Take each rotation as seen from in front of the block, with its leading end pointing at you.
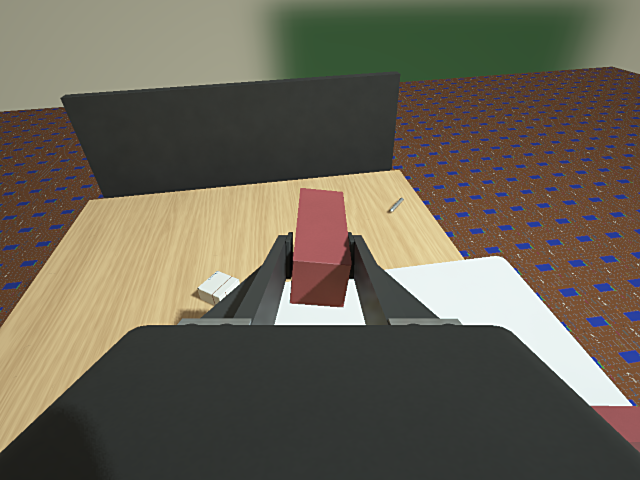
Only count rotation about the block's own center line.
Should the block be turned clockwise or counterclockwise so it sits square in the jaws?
Clockwise
